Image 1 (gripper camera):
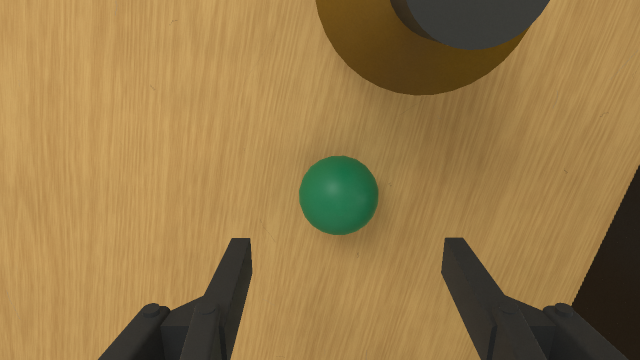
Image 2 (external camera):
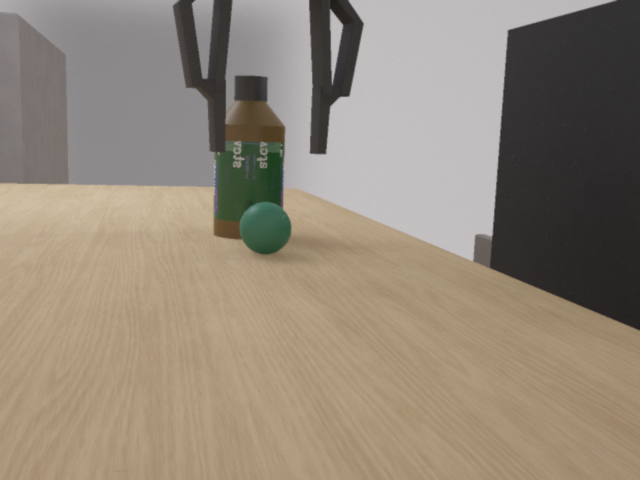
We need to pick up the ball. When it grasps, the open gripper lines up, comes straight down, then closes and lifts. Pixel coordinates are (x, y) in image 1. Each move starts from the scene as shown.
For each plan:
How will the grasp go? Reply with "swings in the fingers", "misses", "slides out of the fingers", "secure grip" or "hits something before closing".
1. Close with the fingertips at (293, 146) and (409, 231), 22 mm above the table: secure grip
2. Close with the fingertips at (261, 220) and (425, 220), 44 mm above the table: misses
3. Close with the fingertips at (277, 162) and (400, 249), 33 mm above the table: slides out of the fingers
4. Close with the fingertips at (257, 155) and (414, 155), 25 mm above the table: slides out of the fingers
